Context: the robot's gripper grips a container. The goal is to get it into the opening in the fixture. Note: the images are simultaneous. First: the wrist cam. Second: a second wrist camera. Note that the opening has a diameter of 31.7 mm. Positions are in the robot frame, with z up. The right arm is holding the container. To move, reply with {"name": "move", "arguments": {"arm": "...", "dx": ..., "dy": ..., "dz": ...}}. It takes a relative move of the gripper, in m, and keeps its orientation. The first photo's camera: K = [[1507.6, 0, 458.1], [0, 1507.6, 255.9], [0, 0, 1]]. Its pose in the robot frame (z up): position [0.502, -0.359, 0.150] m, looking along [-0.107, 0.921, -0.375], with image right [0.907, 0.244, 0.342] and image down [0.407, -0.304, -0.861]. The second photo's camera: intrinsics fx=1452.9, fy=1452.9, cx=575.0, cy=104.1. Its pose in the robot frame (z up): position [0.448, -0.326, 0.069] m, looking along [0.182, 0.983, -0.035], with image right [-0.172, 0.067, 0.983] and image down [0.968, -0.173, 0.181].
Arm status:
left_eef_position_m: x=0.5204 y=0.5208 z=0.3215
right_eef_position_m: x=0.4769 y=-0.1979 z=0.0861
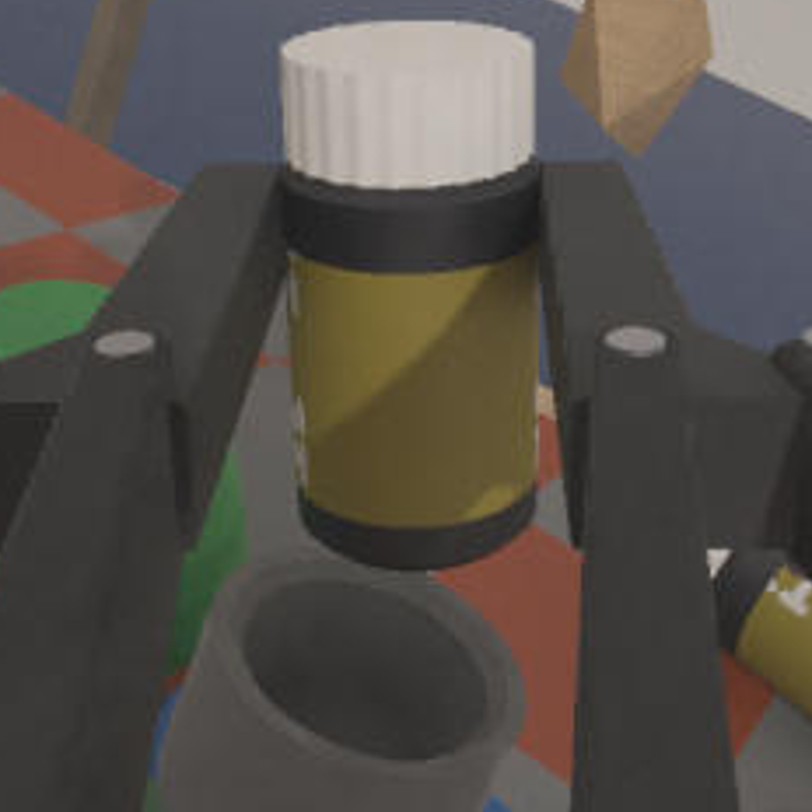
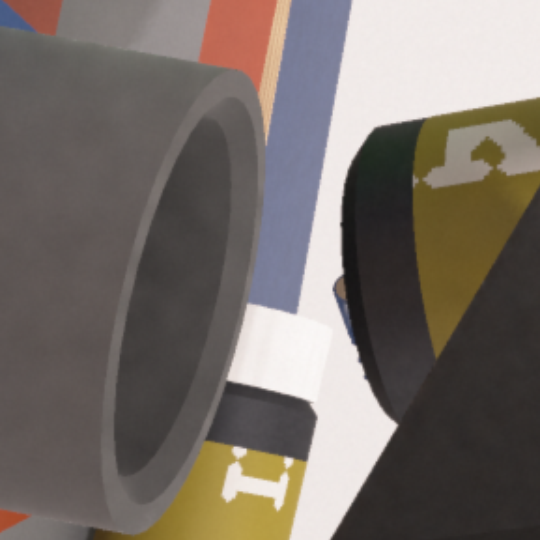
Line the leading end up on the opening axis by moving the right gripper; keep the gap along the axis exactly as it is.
{"name": "move", "arguments": {"arm": "right", "dx": 0.0017, "dy": -0.0078, "dz": 0.0000}}
